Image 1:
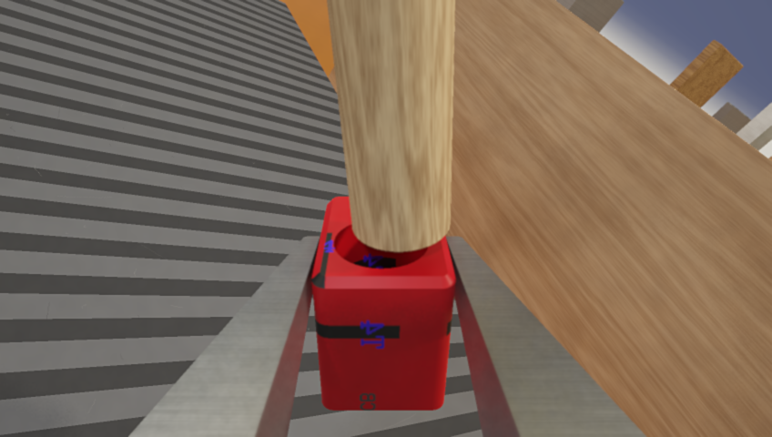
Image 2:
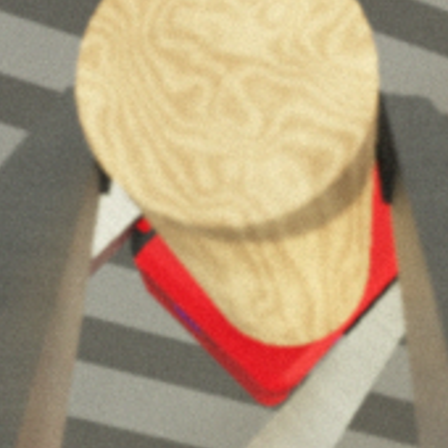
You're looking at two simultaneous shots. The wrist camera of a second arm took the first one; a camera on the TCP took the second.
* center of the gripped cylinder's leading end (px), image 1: [401, 222]
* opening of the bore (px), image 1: [381, 241]
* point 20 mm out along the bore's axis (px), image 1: [381, 183]
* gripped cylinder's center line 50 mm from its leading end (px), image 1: [393, 50]
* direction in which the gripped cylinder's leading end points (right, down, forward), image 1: [0.06, 0.84, 0.54]
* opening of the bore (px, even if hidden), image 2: [272, 235]
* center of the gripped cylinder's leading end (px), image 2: [286, 261]
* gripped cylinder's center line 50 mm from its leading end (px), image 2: [270, 211]
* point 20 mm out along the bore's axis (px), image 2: [276, 216]
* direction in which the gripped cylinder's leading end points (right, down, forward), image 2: [0.09, 0.34, 0.94]
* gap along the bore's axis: 8.6 mm
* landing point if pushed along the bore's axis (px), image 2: [284, 268]
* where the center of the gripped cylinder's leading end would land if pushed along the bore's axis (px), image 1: [400, 246]
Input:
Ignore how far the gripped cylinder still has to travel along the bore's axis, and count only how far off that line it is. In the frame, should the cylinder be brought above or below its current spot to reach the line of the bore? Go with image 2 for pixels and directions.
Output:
Above
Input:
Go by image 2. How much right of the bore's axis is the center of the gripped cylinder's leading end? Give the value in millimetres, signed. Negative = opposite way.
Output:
+2.2
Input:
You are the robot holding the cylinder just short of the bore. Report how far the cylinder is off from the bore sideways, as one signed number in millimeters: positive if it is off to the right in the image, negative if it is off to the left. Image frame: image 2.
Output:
+2.2 mm
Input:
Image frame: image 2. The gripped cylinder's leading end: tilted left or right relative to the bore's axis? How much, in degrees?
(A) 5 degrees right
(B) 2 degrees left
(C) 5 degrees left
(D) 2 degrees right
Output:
A
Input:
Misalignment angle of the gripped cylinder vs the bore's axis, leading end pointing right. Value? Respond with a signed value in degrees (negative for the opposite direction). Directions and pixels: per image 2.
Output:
+5
